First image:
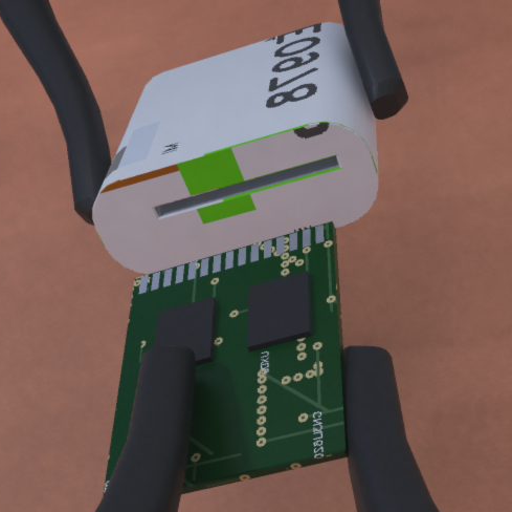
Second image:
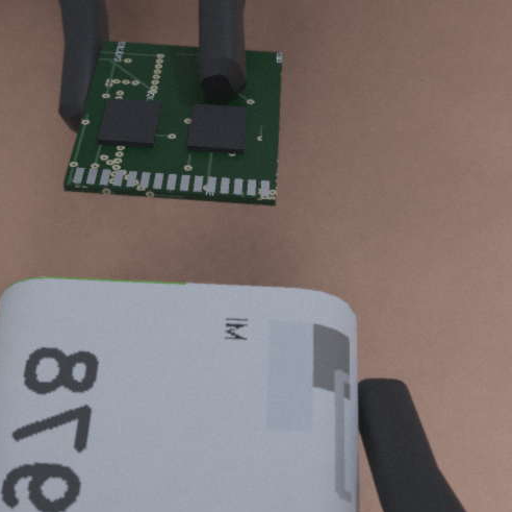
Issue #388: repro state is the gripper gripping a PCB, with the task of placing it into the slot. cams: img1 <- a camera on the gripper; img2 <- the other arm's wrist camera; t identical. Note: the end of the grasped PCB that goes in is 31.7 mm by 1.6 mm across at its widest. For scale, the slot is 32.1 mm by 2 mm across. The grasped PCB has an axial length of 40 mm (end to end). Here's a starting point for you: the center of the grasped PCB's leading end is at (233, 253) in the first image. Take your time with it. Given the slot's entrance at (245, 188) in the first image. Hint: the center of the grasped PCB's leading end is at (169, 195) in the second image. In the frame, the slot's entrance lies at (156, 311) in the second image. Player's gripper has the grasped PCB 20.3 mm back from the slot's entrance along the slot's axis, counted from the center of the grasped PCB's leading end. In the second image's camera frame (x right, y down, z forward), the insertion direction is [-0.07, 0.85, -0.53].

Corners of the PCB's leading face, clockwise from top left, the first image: (134, 277), (332, 220), (335, 228), (139, 284)
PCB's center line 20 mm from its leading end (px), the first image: (228, 355)
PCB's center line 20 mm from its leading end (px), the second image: (182, 116)
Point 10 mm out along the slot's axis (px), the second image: (162, 252)
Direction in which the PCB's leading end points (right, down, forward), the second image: [-0.07, 0.73, -0.68]
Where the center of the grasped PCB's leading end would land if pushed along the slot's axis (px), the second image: (156, 311)
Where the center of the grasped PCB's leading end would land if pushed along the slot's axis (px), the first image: (244, 187)
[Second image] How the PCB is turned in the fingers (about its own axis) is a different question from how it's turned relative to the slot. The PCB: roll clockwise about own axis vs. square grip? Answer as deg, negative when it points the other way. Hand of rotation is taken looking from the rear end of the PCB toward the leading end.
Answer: -22
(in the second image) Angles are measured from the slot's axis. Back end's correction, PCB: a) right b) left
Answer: b
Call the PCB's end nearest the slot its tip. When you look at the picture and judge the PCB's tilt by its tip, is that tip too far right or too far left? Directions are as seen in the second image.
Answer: The tip is too far left.
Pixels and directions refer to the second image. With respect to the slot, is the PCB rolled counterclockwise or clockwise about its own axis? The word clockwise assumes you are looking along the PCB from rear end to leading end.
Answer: Counterclockwise
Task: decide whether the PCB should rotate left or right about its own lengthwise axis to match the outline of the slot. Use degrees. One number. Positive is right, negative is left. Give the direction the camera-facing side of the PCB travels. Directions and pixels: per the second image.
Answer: -2
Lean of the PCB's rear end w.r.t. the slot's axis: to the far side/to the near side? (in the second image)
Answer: Far side
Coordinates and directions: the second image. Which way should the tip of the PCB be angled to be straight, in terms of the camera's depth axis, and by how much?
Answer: Away from the camera, 11°
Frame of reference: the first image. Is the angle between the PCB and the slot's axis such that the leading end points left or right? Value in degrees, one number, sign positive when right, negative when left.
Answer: -5
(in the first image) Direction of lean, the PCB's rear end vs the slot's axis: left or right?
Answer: Right
